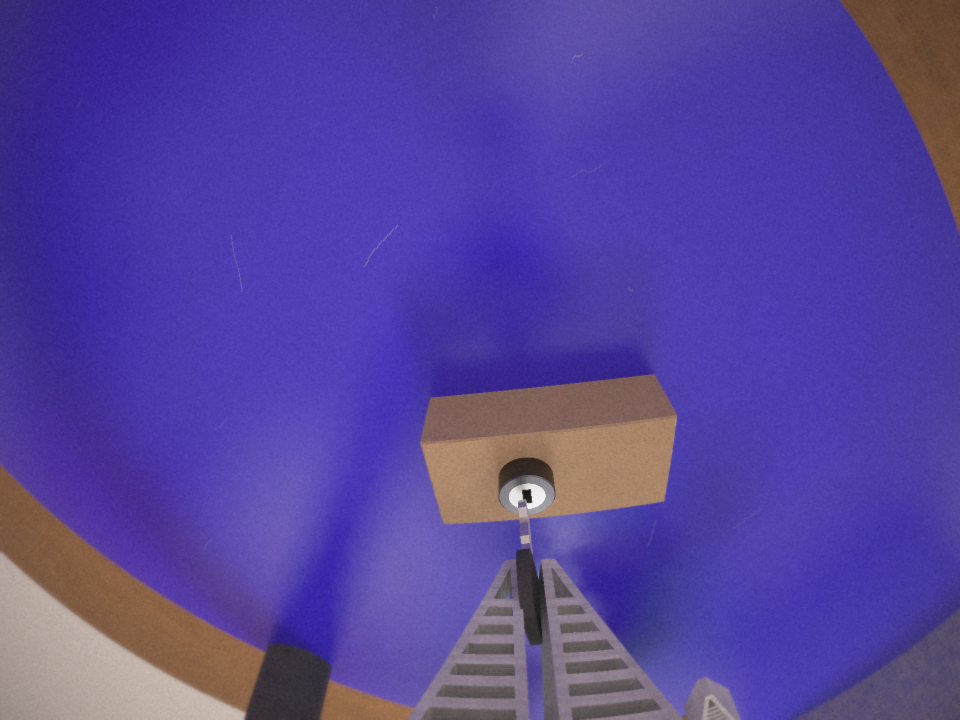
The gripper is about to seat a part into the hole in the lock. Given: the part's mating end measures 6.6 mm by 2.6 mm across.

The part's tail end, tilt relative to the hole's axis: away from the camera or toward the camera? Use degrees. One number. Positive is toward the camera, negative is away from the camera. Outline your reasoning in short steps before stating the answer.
Leading end at (522, 501)
50 mm back along its center line: (534, 634)
If it were straight, that would be at (528, 633)
The difference has a component of 1.9 px away from the camera
At about 1.6 px/mm, that's 1.9 / 1.6 = 1.2 mm
Its tail end leans asin(1.2 / 50) = 1° that way, so its leading end points toward the camera
Answer: -1
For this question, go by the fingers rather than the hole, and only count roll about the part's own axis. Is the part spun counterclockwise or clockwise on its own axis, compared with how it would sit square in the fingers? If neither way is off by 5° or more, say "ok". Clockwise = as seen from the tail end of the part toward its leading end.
counterclockwise
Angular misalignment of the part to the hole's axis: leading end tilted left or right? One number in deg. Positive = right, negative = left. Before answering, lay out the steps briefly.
Leading end at (522, 501)
50 mm back along its center line: (534, 634)
If it were straight, that would be at (528, 633)
The difference has a component of 5.2 px right
At about 3.8 px/mm, that's 5.2 / 3.8 = 1.4 mm
Its tail end leans asin(1.4 / 50) = 2° that way, so its leading end points left
Answer: -2
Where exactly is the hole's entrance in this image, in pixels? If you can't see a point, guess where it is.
(527, 496)
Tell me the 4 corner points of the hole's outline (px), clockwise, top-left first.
(521, 489), (531, 488), (532, 503), (523, 503)
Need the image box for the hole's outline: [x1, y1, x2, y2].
[521, 488, 532, 503]
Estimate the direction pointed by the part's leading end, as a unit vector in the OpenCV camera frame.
[0.00, -0.49, 0.87]
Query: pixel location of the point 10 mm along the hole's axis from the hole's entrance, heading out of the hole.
(528, 518)
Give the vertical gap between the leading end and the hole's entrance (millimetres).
2.4 mm
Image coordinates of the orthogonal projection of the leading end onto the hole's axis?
(527, 501)
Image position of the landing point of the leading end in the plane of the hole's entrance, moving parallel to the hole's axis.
(522, 496)
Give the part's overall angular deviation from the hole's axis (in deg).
2°
